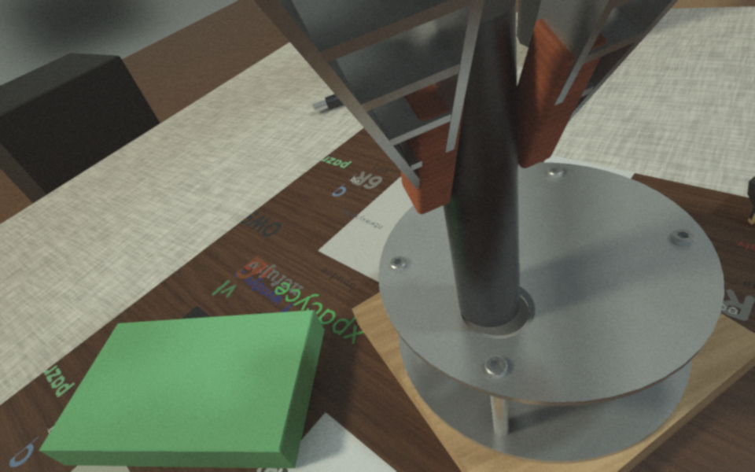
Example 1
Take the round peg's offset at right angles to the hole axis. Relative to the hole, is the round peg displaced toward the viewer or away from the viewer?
Away from the viewer
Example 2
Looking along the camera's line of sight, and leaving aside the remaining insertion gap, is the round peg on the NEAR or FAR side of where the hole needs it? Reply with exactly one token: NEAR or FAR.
FAR
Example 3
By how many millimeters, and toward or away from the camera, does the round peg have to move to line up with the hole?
1 mm toward the camera.
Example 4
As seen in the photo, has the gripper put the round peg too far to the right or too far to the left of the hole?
It has put it too far to the left.
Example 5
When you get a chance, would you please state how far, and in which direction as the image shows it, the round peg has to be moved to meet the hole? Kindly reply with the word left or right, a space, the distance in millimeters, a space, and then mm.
right 2 mm
